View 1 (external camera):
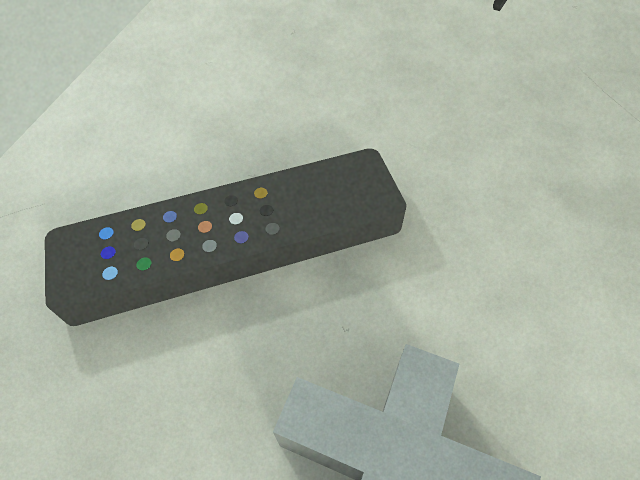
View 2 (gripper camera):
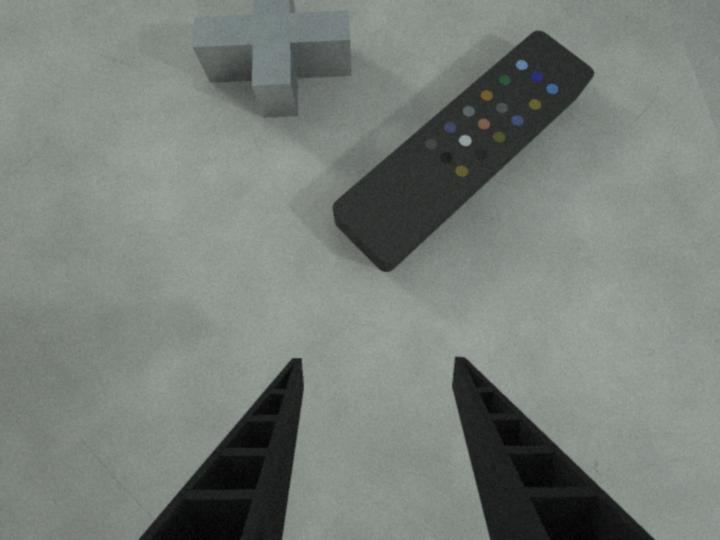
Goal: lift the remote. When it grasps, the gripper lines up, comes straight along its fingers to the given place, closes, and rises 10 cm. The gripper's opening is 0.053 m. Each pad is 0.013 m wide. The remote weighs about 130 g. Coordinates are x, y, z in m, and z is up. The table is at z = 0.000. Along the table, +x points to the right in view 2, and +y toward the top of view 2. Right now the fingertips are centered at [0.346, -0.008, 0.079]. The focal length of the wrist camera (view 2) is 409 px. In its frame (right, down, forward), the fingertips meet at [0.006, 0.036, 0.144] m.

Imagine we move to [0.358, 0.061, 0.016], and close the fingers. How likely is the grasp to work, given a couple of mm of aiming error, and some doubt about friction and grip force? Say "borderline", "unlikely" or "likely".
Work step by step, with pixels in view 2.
Open fingertips: [345, 245] and [442, 244]
Their height above the table: 0.016 m
Way in: clear.
The fingers overlap it by 0.010 m from their tips.
They meet a corner or a slope.
That's too steep for friction to hold.
Answer: unlikely
